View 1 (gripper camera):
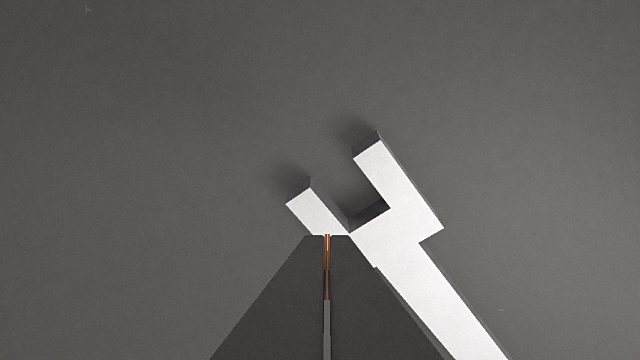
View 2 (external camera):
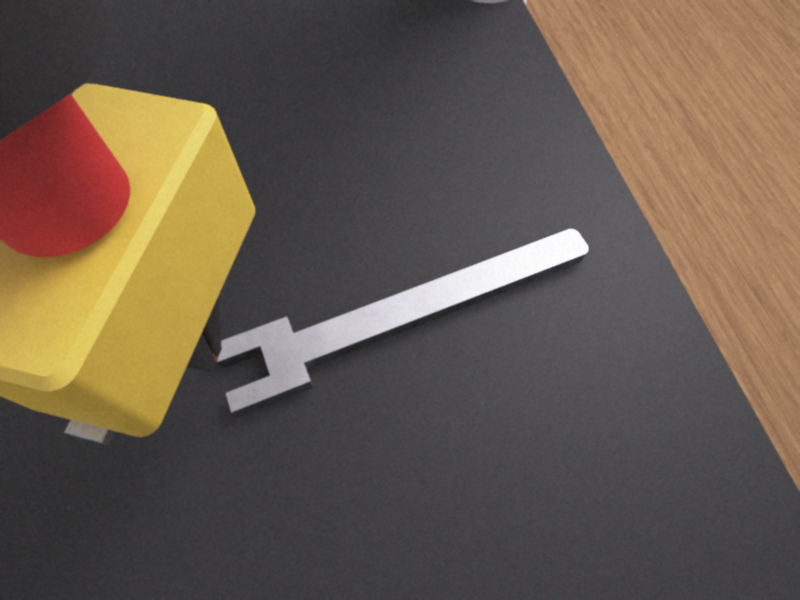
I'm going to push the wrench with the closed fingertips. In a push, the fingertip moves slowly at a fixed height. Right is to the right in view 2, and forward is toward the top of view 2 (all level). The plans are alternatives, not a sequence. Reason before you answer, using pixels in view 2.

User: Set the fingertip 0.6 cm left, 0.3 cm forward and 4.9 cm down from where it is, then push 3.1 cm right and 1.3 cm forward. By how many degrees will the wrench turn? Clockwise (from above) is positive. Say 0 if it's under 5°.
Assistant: Center of mass: [397, 314]
Path: [225, 380] to [276, 360]
The line of the push goes through the center of mass.
That leaves almost no lever to turn it.
Answer: 0

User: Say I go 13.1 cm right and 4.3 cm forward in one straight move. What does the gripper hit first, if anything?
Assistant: Path of the gripper's tip: [208, 358] to [444, 287]
Height above the table: 5.5 cm to 5.5 cm
Nothing is in the way.
Answer: Nothing
